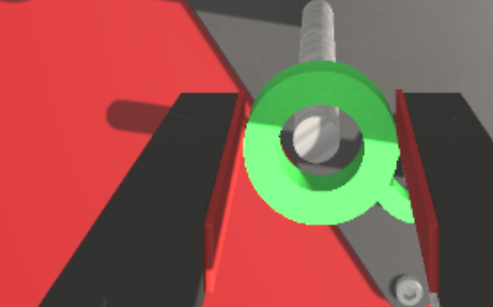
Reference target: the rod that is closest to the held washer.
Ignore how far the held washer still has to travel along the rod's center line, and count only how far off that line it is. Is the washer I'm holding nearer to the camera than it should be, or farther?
It's nearer than it should be.
